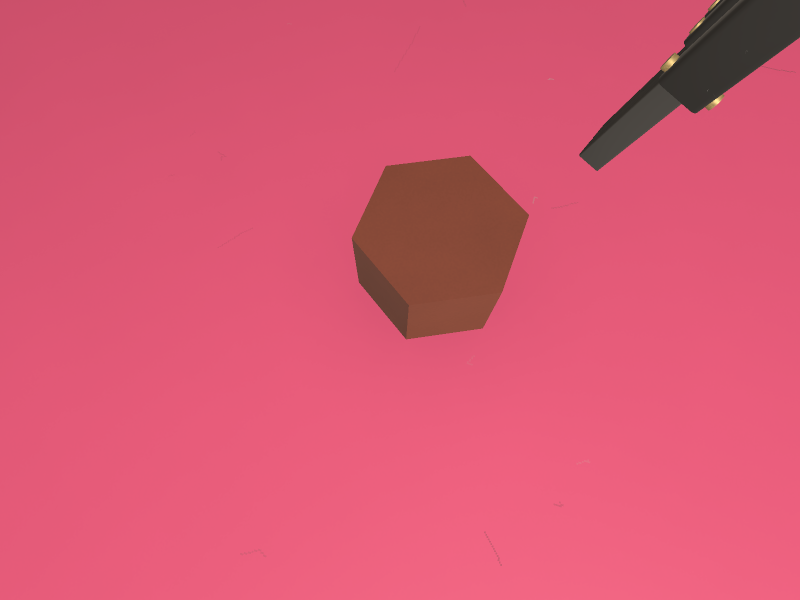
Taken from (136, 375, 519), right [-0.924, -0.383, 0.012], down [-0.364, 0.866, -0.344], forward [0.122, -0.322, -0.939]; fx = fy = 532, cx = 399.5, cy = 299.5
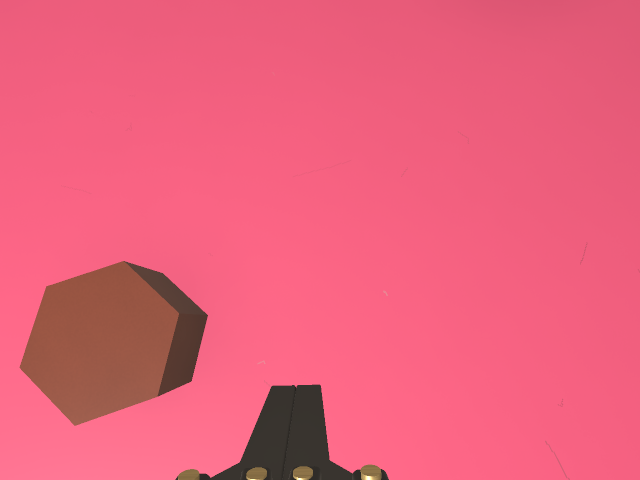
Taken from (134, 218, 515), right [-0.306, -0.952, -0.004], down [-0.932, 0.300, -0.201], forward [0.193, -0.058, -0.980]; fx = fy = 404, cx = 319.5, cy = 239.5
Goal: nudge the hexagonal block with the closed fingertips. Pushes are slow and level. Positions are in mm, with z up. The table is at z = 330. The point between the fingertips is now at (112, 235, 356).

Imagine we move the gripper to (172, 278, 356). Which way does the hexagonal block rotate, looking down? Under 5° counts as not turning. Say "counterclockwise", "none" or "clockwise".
counterclockwise
